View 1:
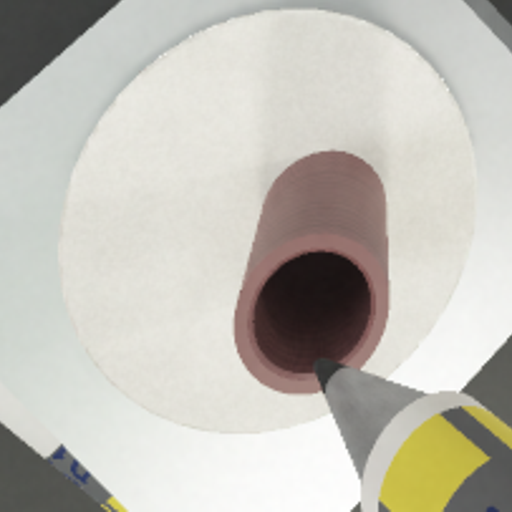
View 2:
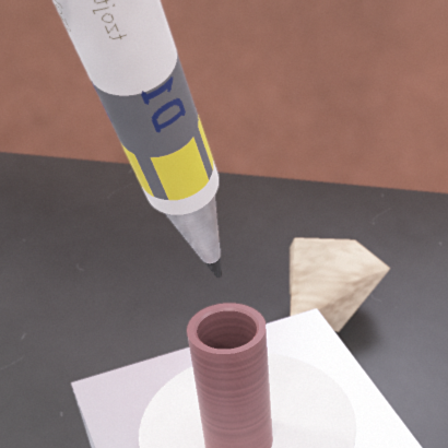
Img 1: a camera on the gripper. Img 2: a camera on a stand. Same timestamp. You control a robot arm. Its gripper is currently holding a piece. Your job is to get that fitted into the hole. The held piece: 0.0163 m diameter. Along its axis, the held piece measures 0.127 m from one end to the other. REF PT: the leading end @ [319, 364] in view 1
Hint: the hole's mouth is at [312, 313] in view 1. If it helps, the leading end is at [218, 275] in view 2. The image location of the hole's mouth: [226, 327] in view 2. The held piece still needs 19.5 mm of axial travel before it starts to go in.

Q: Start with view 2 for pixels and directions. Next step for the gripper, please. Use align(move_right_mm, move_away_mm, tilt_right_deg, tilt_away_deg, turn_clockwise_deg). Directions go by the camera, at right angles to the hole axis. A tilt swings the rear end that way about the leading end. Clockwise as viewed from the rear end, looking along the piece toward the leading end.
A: align(0.6, 1.6, 9, 19, 0)
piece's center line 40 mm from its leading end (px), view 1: [443, 483]
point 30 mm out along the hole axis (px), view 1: [302, 401]
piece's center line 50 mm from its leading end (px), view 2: [164, 141]
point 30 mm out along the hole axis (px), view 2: [216, 237]
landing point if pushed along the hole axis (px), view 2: [225, 331]
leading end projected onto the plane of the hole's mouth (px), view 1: [324, 310]
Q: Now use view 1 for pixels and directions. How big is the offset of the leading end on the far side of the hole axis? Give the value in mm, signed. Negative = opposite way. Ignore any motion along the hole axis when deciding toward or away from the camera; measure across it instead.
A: -0.3
